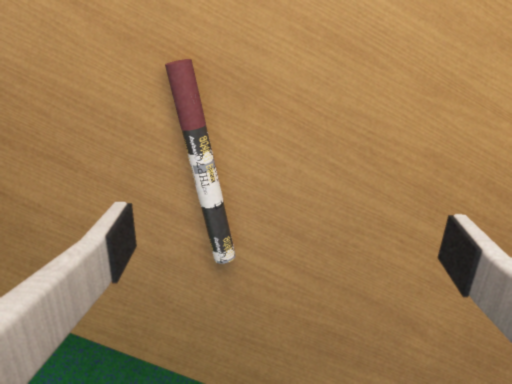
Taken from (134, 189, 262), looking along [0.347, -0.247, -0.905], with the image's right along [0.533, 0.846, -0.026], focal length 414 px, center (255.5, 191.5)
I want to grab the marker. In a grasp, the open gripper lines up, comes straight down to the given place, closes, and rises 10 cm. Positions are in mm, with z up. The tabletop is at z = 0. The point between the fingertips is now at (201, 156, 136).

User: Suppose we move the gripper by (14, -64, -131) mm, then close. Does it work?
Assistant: Yes.

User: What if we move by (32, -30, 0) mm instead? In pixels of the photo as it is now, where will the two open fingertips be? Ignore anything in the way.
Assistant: (127, 318) and (400, 329)

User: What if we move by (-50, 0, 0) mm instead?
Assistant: (32, 104) and (380, 117)

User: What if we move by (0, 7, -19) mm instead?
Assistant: (162, 192) and (440, 202)

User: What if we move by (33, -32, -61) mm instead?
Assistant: (161, 241) and (364, 248)
